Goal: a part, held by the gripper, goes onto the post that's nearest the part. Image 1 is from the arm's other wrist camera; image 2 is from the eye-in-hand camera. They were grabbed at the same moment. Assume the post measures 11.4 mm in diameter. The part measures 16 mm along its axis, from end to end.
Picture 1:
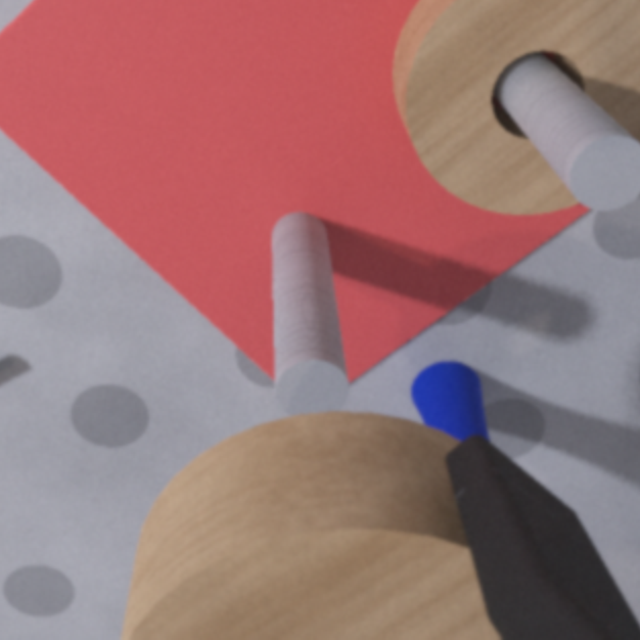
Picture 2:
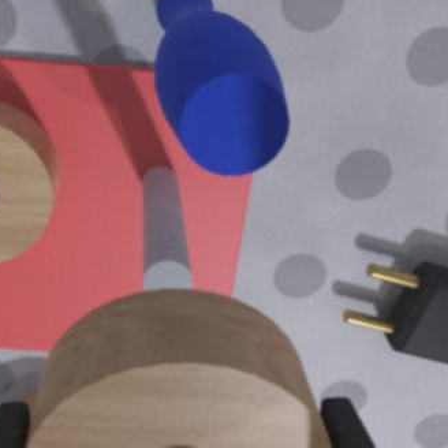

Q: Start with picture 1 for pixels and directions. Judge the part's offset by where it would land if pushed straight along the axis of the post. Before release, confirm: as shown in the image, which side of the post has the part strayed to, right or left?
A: Right
